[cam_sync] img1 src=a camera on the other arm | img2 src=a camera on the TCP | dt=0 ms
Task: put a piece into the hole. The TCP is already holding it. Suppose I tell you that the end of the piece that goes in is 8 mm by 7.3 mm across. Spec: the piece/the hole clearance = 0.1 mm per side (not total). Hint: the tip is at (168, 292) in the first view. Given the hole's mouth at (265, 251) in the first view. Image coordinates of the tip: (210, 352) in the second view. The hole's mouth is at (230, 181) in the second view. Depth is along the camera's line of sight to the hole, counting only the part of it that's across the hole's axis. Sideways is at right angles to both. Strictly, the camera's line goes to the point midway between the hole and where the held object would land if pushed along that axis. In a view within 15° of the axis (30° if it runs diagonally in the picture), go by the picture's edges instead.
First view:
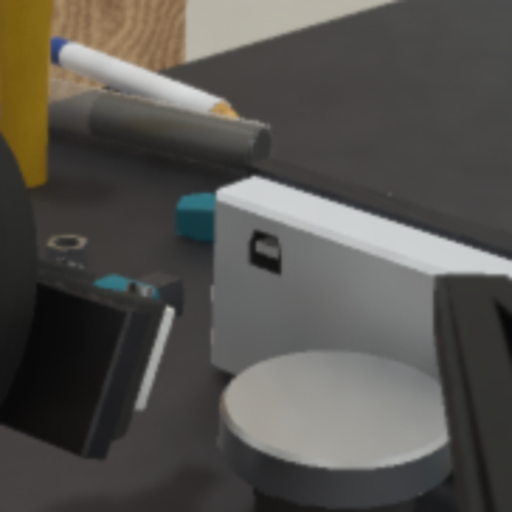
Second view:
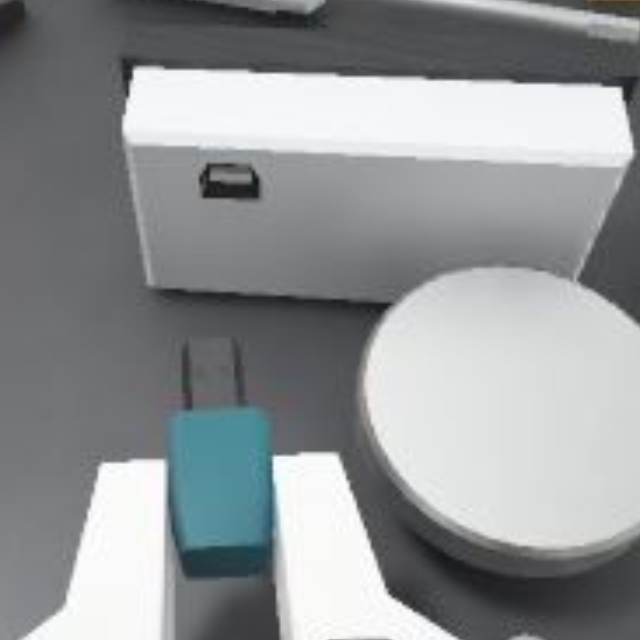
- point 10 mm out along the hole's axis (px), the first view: (234, 264)
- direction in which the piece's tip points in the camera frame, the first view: [0.48, -0.10, 0.87]
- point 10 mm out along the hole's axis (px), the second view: (224, 234)
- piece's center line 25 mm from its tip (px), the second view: (223, 526)
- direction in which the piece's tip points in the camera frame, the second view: [-0.04, -0.71, 0.70]
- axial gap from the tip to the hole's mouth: 30 mm
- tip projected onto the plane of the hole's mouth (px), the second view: (229, 182)
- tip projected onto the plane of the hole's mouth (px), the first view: (265, 251)
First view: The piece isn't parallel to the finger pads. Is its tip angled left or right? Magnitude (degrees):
Unclear from this view: probably between 6° left and 26° right. A closer look or another angle would help.
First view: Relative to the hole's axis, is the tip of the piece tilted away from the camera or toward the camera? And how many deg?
away, 11°
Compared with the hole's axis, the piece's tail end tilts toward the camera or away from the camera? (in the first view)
toward
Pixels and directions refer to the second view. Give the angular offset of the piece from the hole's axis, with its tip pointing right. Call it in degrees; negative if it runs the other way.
-9
